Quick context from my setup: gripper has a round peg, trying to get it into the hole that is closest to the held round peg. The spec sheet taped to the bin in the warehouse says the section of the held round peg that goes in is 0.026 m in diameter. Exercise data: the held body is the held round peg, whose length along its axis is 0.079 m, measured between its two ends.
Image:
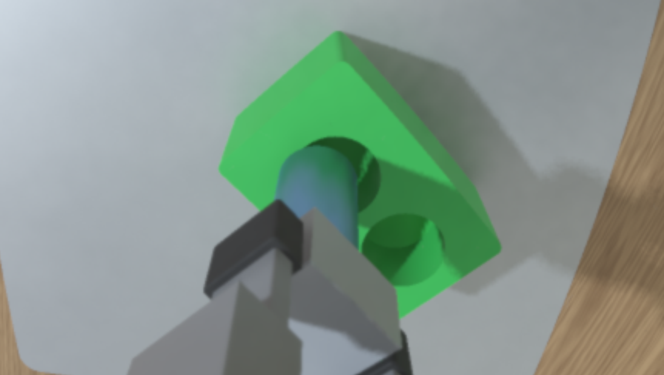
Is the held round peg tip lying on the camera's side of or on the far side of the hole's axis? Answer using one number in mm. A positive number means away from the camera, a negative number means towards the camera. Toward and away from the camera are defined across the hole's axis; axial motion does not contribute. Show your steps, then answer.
Tip at [317, 181], hole at [335, 178]
Gap along the axis ≈ 5.4 mm
Pushed straight in, it lands at [317, 174]
Its miss has a component of 3.9 px towards the camera
Scale that way ≈ 2.68 px/mm
Offset = 3.9 / 2.68 = 1.5 mm
Answer: -1.5
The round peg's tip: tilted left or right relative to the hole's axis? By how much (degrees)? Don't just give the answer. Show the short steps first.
Tip at [317, 181]
50 mm back along its center line: [310, 268]
If it were straight, that would be at [315, 263]
The difference has a component of 5.2 px left
At about 3.78 px/mm, that's 5.2 / 3.78 = 1.4 mm
Its rear end leans asin(1.4 / 50) = 2° that way, so its tip points right
Answer: 2 deg right
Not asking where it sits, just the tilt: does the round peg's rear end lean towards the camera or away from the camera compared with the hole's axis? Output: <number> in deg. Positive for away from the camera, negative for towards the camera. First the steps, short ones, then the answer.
If it were straight, the round peg would be seen about 25° from end-on
It's seen about 27° from end-on
Its rear end leans 27 - 25 = 2° away from the camera, so its tip points towards the camera
Answer: 2
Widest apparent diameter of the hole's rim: 91 px
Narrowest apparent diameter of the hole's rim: 82 px
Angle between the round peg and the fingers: 4 deg
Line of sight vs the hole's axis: 25 deg
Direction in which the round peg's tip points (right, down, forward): [0.10, -0.63, 0.77]
